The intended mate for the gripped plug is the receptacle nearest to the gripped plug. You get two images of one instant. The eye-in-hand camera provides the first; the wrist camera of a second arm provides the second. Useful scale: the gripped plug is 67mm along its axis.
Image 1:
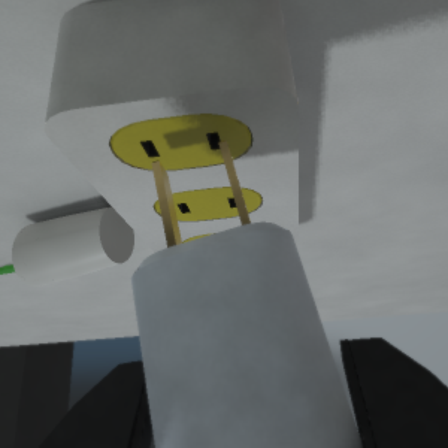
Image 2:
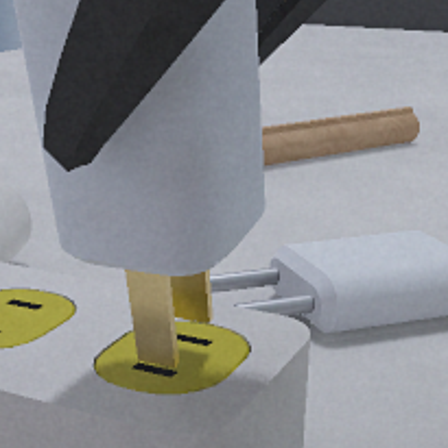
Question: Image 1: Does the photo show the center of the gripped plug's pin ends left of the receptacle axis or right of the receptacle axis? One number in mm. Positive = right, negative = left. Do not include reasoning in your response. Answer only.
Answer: 1.8
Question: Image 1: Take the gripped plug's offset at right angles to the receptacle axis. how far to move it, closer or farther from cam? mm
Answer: farther, 2.1 mm
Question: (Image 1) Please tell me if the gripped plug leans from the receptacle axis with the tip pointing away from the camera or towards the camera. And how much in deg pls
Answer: away, 1°
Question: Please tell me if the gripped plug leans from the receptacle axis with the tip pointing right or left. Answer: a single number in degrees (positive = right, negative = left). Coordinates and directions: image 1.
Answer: -10
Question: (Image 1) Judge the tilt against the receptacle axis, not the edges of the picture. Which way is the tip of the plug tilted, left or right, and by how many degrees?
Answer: Left, 10 degrees
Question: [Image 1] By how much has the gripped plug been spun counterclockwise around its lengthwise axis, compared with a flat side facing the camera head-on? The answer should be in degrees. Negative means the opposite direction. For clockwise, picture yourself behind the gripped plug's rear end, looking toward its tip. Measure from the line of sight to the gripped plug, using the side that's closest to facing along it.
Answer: 6
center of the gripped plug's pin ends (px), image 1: (192, 157)
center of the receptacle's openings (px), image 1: (182, 145)
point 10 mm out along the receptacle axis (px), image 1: (183, 193)
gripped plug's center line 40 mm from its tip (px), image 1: (251, 400)
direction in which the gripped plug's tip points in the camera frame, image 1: [-0.25, -0.81, 0.53]
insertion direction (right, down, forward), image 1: [-0.07, -0.84, 0.54]
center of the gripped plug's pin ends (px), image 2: (176, 340)
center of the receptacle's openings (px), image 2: (173, 354)
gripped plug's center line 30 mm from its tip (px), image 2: (156, 160)
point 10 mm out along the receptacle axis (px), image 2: (173, 296)
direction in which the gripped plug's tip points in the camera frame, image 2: [0.11, 0.83, 0.55]
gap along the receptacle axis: 3.7 mm
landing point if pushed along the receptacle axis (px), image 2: (177, 361)
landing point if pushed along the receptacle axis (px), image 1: (191, 139)
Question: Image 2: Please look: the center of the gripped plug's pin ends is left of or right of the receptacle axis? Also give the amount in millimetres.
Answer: right, 0.6 mm
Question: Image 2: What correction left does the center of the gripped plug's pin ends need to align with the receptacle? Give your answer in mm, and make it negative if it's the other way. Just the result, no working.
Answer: 0.6
